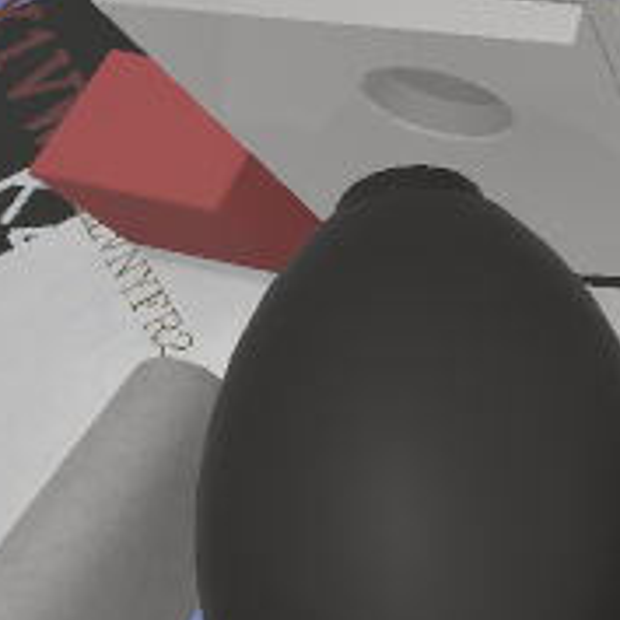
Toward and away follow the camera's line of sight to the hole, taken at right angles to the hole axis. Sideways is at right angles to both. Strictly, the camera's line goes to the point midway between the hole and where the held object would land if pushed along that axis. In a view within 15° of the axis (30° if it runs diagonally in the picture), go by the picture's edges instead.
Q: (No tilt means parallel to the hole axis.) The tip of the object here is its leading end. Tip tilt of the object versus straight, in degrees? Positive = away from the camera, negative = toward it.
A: +18°
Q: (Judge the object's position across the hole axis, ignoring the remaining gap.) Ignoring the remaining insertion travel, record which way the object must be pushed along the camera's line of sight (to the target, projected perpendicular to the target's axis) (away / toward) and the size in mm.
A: Away, 2.3 mm
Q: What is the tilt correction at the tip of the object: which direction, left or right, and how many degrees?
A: Right, 17°
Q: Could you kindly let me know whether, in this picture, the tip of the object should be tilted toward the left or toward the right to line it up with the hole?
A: The tip should be tilted toward the right.
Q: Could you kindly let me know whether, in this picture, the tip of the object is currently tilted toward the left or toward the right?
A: The tip is tilted toward the left.
